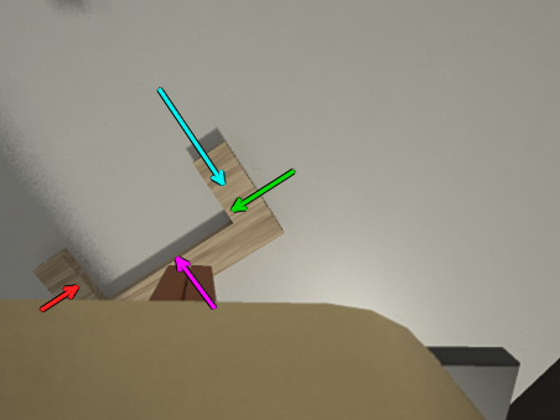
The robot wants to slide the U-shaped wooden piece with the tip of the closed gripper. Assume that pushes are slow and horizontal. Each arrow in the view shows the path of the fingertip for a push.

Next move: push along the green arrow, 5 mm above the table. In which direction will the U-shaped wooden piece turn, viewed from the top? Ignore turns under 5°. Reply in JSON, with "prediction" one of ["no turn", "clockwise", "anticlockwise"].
{"prediction": "no turn"}
